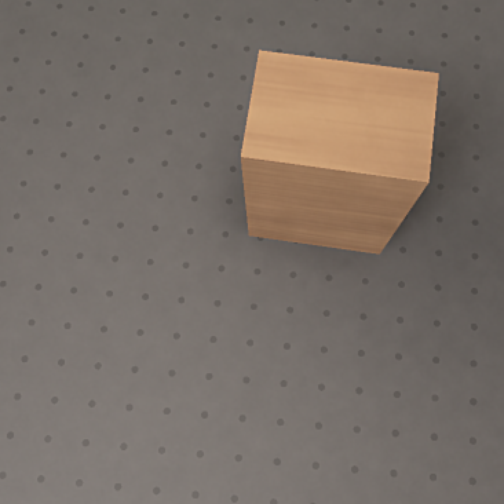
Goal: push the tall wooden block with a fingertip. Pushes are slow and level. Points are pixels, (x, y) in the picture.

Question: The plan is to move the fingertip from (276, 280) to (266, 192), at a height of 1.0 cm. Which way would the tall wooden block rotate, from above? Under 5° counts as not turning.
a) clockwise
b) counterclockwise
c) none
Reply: a
